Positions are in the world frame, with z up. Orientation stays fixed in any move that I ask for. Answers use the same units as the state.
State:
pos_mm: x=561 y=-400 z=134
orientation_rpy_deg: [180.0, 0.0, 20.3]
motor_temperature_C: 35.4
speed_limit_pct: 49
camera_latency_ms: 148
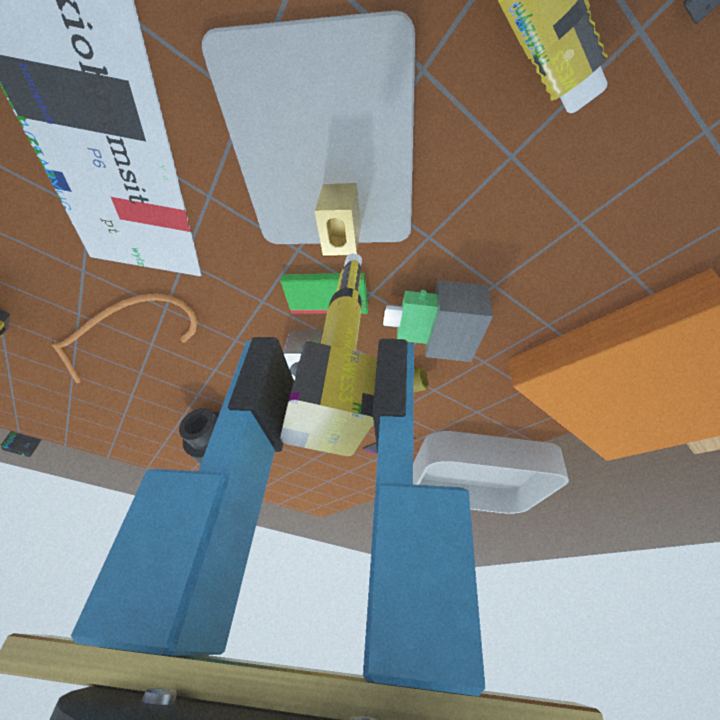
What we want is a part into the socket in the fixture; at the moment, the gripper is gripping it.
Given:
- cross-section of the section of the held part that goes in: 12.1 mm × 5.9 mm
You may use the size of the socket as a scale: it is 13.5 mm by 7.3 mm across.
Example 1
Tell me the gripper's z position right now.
134

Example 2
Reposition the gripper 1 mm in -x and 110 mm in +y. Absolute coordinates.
x=560 y=-290 z=134

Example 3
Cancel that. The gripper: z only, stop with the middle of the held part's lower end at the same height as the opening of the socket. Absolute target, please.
x=561 y=-400 z=116
